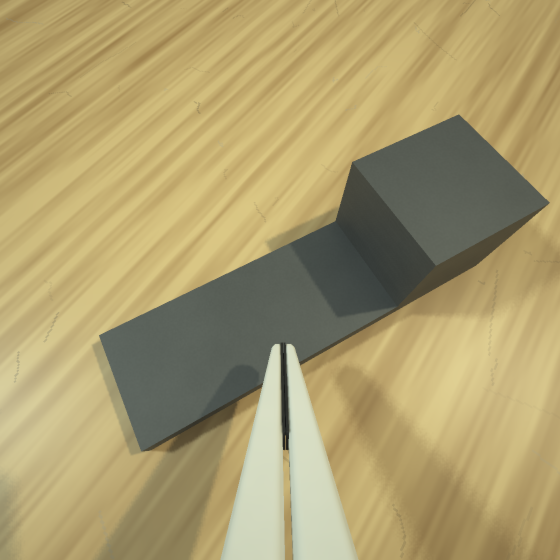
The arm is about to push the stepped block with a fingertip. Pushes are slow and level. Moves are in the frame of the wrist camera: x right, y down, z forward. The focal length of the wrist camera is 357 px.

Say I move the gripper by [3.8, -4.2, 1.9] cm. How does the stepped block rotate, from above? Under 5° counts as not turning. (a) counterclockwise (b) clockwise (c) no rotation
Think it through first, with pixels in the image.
The push goes from [282, 350] to [385, 224].
In the image, it goes mostly up.
The center of mass is at [367, 253]. Projected to the push's height, it's at [375, 239].
The push's line passes through the center of mass.
Pushing up, through the center of mass, slides it with almost no turn.
Answer: c
